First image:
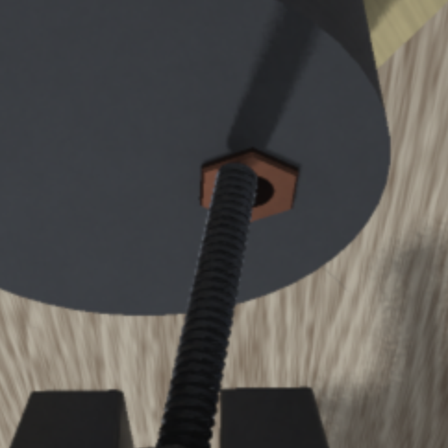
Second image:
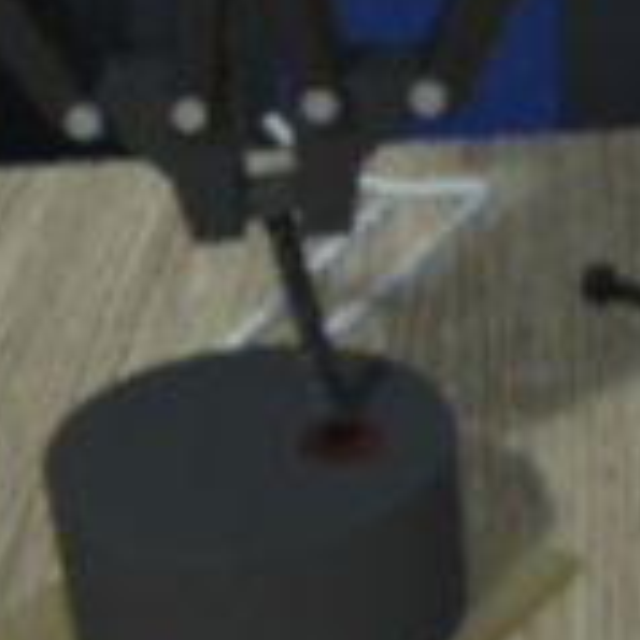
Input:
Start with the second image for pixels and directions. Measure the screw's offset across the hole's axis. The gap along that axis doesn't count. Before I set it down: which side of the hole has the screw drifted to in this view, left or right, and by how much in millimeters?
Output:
Left, 1 millimeter

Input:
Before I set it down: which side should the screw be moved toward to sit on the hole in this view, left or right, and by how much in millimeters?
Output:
Right, 1 millimeter

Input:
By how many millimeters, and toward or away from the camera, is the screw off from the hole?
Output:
5 mm away from the camera.

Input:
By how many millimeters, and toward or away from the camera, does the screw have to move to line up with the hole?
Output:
5 mm toward the camera.

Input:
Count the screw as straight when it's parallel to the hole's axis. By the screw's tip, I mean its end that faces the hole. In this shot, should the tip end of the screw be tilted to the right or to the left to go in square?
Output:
It should be tilted to the left.
